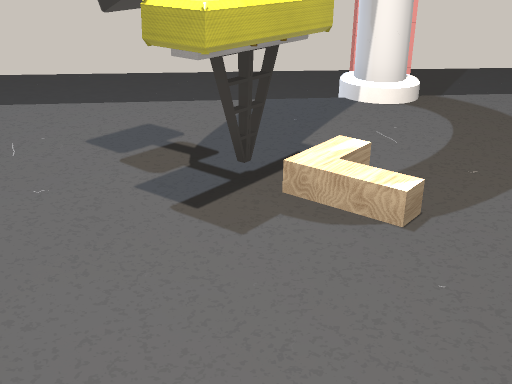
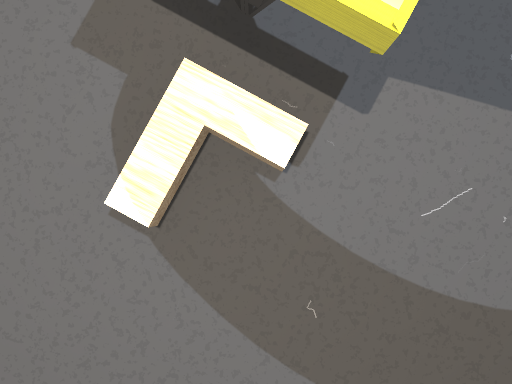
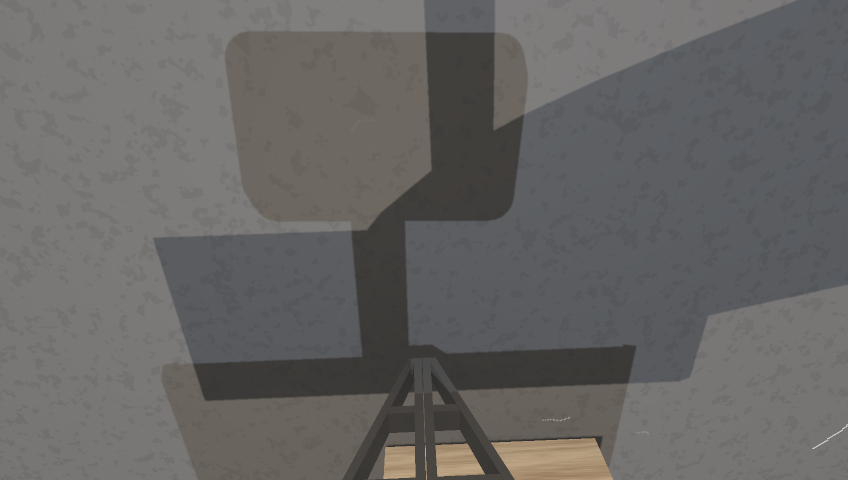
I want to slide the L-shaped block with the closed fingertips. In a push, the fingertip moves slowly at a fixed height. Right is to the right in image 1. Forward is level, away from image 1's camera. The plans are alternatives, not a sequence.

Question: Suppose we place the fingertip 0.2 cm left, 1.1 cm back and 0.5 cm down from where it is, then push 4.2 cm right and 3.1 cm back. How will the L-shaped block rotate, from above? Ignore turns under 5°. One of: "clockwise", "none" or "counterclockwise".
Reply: counterclockwise

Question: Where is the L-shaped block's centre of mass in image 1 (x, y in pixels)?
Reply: [345, 176]

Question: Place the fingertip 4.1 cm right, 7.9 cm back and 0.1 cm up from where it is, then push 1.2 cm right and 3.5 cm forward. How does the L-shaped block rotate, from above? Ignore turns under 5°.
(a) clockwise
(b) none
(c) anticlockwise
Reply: a

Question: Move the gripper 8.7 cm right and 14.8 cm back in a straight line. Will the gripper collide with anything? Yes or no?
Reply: Yes

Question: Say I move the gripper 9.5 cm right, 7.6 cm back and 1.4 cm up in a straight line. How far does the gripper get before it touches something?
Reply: About 4.2 cm
